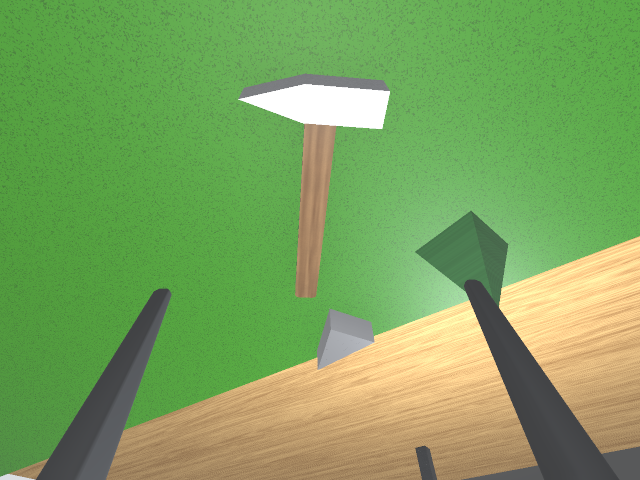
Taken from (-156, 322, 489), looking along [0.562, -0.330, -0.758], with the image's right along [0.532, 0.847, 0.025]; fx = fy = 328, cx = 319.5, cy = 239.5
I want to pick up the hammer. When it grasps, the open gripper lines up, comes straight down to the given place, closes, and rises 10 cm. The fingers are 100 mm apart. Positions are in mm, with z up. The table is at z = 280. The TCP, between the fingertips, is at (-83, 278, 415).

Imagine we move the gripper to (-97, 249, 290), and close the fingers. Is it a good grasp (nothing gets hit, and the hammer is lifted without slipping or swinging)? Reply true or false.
false
